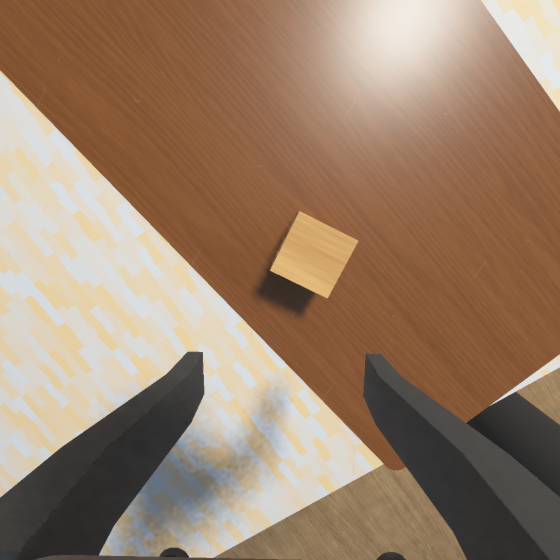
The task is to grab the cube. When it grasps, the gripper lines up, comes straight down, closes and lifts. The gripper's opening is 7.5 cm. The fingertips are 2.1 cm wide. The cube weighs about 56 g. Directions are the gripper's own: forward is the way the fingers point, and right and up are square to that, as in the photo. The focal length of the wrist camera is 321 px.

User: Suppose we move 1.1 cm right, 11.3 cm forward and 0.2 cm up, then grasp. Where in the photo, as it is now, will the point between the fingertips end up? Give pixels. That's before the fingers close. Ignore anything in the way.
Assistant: (298, 305)

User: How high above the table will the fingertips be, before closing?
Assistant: 1.6 cm

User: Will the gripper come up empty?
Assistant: Yes.
